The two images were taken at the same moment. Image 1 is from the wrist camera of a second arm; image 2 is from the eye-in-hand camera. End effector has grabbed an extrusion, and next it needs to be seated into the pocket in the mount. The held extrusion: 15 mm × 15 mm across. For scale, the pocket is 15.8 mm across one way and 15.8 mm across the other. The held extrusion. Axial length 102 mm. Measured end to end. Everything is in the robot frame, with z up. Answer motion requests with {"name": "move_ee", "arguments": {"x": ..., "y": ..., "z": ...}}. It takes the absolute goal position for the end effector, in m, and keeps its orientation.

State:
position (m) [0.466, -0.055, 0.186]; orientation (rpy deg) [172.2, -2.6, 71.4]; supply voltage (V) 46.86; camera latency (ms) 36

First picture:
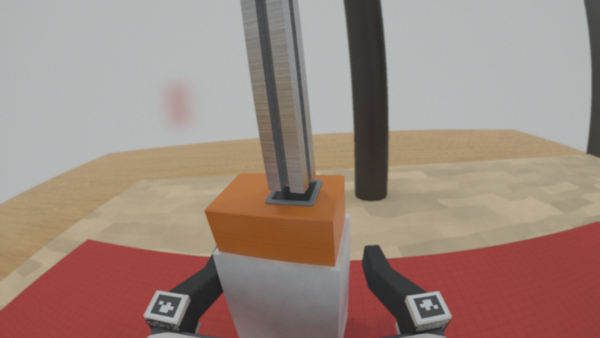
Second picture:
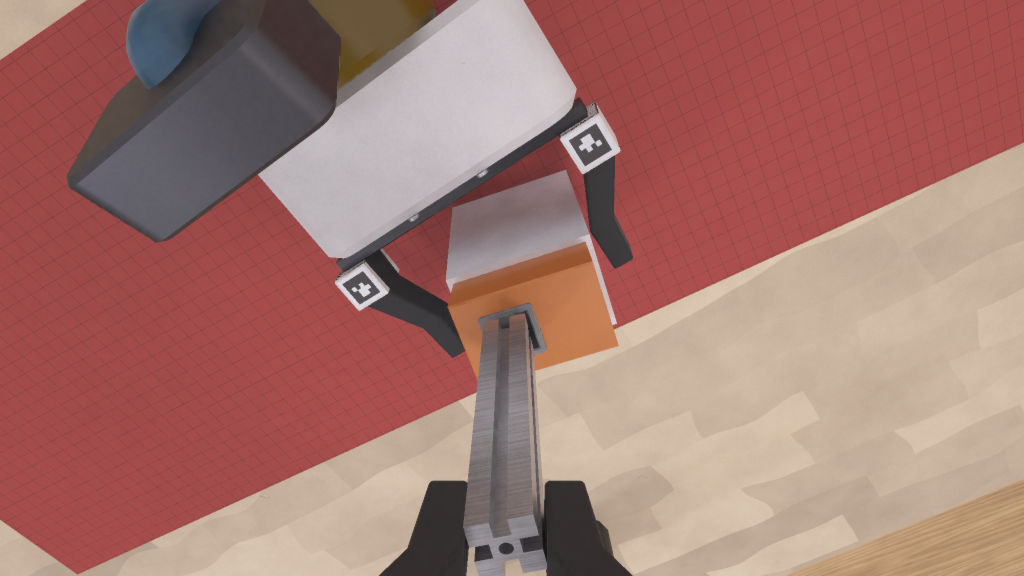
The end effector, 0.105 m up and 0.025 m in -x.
{"name": "move_ee", "arguments": {"x": 0.441, "y": -0.055, "z": 0.291}}
